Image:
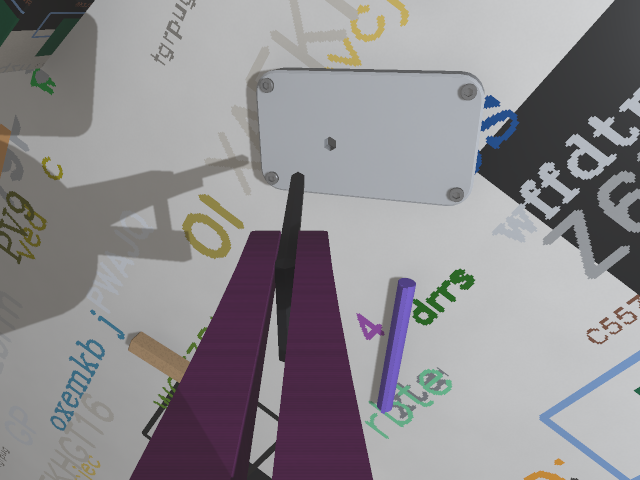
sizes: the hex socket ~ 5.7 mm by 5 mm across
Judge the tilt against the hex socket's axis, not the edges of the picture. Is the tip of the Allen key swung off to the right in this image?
No.
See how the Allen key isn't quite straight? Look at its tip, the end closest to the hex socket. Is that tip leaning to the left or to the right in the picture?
Left
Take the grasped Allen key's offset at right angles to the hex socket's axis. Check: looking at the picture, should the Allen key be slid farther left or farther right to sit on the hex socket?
Farther right
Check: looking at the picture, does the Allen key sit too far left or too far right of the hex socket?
Too far left
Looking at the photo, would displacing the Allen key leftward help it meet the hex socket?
No
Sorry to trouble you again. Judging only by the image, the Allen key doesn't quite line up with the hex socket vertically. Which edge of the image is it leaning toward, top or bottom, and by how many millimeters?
Bottom, 3.3 mm
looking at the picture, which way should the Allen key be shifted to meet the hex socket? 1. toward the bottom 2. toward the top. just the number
2
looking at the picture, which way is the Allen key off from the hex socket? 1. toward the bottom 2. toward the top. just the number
1
